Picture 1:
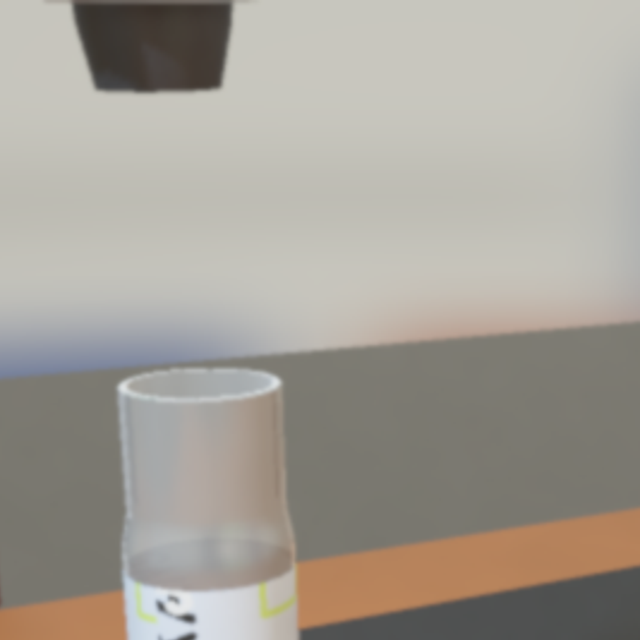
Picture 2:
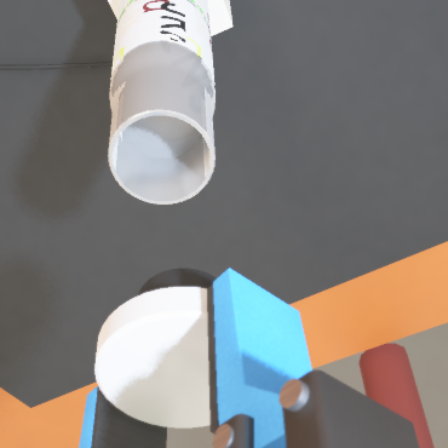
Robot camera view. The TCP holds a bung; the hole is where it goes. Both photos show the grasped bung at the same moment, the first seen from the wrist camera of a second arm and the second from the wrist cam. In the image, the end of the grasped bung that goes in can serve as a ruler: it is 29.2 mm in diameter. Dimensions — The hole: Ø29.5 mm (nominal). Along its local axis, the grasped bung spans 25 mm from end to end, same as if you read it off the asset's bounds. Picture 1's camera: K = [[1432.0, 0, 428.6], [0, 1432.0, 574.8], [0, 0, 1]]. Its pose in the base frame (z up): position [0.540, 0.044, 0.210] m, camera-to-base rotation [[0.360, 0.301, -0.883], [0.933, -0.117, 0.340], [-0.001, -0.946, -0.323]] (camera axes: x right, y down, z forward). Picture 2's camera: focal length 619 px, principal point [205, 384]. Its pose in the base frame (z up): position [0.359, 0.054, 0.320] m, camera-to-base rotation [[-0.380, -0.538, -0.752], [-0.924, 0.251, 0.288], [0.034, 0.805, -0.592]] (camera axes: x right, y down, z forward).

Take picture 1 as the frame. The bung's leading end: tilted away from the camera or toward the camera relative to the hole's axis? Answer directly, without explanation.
Away

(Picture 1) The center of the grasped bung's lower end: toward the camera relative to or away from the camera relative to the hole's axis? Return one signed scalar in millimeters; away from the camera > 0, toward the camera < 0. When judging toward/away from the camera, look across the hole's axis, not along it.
5

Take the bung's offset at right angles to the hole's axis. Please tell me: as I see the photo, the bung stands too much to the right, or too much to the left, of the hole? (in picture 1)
Too much to the left

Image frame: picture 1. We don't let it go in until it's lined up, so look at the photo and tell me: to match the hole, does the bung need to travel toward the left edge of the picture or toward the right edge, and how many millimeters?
Toward the right edge, 5 mm

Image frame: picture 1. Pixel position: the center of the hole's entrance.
[200, 383]

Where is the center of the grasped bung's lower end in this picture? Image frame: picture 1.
[158, 88]

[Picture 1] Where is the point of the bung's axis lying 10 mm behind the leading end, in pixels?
[154, 32]

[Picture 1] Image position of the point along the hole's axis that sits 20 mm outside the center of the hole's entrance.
[195, 282]

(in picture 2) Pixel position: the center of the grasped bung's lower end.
[183, 304]

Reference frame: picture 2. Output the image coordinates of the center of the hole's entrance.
[161, 161]

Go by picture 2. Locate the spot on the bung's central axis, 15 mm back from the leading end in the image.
[184, 347]

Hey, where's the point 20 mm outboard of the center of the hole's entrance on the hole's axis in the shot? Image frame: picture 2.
[161, 202]

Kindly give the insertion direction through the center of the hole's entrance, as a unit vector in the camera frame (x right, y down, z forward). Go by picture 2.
[-0.03, -0.81, 0.59]

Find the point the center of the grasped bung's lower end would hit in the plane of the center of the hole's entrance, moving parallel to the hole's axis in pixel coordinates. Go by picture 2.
[181, 172]

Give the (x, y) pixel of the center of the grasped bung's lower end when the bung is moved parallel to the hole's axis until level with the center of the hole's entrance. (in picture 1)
[175, 379]

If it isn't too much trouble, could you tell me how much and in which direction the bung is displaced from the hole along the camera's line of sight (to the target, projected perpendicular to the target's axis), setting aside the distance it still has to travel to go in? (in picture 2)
4 mm away from the camera

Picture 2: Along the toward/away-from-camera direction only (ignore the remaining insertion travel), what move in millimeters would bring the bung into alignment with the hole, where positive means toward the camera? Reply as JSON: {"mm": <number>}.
{"mm": 4}
